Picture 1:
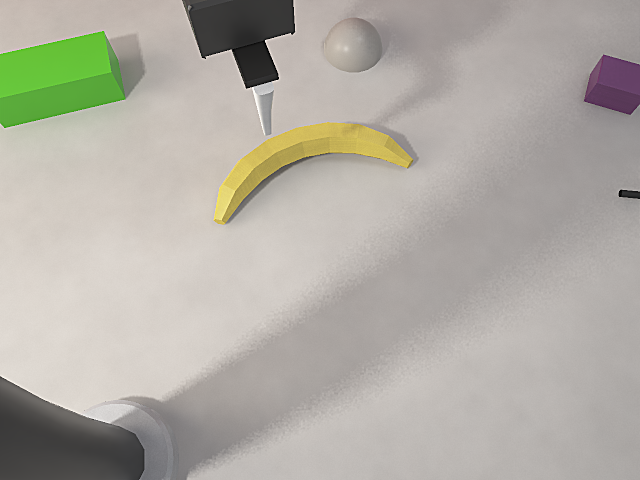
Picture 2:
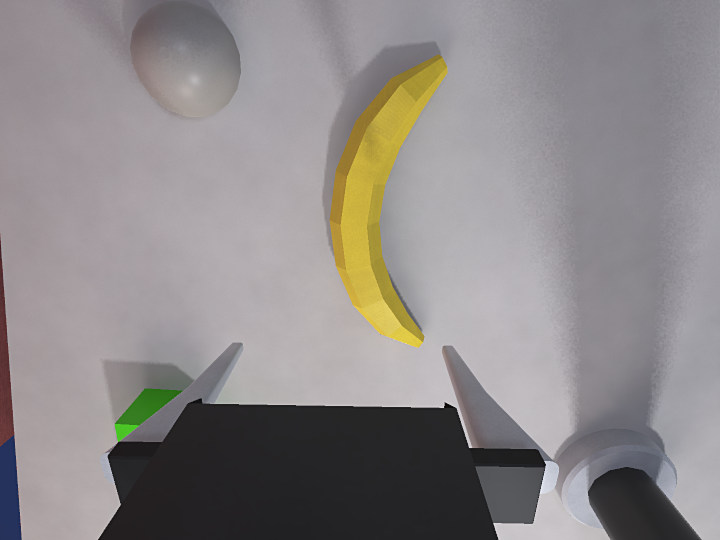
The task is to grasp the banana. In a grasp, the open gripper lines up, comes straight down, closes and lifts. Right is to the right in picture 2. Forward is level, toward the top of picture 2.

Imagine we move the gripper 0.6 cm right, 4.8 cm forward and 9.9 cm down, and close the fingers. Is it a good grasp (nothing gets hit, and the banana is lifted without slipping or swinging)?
Yes.

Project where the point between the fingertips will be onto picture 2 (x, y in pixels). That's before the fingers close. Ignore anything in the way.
(360, 199)

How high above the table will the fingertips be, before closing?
0.8 cm

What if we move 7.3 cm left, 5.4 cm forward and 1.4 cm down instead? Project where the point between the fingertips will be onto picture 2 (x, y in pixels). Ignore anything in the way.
(171, 218)

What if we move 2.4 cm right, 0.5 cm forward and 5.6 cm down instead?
(391, 289)
